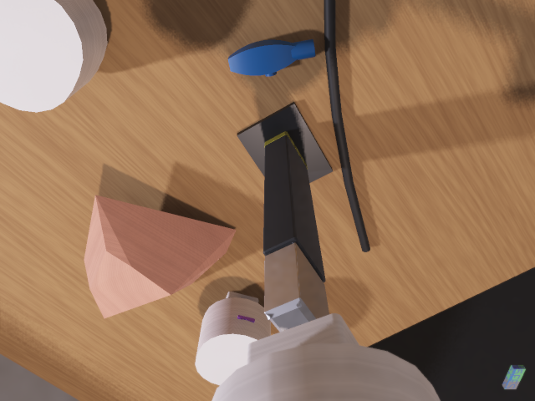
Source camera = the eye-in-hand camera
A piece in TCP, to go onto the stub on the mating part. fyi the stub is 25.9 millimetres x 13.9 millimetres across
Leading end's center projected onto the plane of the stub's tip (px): (312, 292)
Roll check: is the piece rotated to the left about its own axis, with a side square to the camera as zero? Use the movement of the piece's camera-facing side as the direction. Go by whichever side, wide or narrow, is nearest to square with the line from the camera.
Yes
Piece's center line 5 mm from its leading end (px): (323, 388)
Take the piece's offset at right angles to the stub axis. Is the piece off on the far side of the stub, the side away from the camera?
No
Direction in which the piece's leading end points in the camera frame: [0.00, -0.53, 0.85]
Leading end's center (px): (321, 370)
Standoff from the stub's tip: 0.029 m
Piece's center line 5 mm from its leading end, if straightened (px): (323, 388)
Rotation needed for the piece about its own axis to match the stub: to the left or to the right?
Left
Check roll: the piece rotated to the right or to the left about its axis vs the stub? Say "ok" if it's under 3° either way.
ok
